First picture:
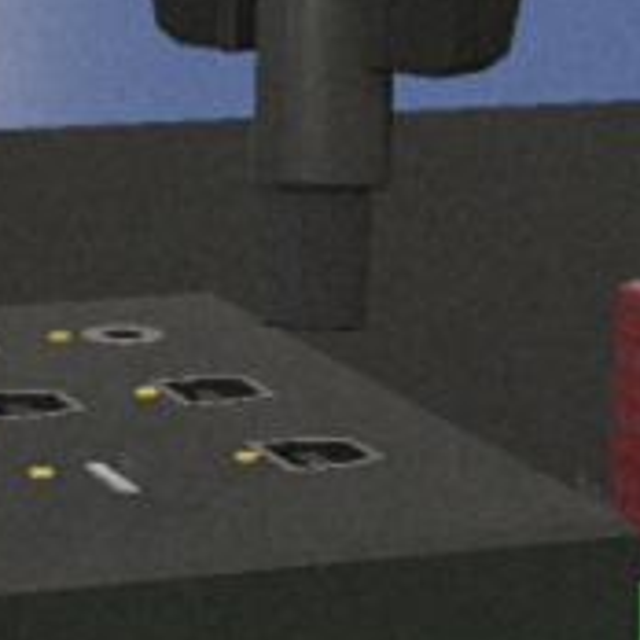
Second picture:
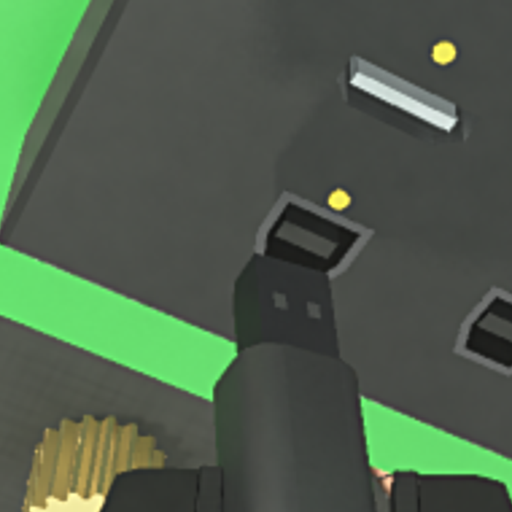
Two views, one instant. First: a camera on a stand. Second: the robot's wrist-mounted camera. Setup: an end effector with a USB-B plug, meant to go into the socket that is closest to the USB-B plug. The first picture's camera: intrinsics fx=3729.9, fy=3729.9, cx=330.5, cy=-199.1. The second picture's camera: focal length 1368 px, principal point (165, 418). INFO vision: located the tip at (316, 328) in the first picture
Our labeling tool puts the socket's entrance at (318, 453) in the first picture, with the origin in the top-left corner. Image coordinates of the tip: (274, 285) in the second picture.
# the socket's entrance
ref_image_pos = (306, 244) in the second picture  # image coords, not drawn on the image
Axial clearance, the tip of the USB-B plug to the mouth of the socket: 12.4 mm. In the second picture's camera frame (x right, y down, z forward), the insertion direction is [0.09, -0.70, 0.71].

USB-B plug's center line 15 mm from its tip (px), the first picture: (321, 156)
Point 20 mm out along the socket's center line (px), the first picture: (323, 231)
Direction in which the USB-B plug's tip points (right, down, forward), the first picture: [-0.03, 0.99, -0.11]
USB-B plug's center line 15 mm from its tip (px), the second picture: (286, 406)
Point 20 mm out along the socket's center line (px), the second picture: (303, 372)
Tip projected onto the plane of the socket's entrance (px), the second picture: (278, 210)
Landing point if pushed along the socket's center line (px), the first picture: (313, 467)

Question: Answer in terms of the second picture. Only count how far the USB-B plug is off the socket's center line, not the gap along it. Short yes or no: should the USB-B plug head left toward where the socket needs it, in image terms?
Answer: No

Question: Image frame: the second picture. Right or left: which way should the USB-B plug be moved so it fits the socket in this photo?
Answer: right

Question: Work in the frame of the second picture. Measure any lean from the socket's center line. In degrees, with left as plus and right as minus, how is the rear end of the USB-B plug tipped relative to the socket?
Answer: -6°

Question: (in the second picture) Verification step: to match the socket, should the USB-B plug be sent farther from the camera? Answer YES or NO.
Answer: YES

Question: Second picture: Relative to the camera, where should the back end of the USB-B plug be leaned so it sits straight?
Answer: Toward the camera

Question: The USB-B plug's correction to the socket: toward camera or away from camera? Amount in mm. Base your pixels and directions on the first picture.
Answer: Away from camera, 5 mm.

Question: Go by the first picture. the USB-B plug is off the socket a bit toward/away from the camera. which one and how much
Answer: toward, 5 mm
